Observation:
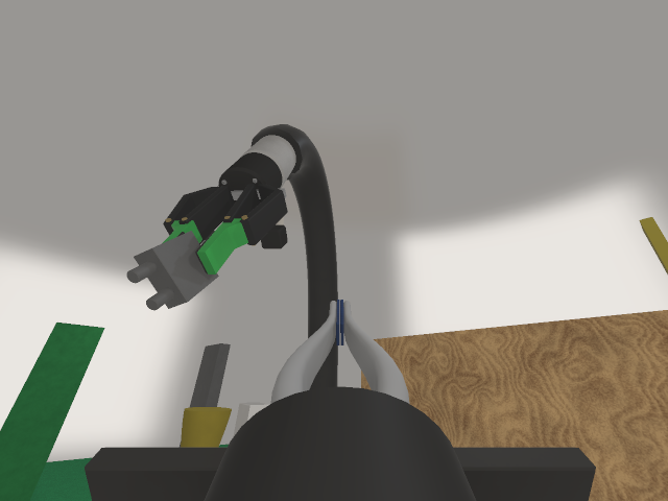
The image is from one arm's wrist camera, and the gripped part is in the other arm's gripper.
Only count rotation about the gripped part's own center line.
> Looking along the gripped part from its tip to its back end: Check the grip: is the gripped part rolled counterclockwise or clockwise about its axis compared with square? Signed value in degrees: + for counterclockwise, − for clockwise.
20
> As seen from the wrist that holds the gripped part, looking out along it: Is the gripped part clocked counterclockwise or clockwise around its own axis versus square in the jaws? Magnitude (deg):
20° clockwise
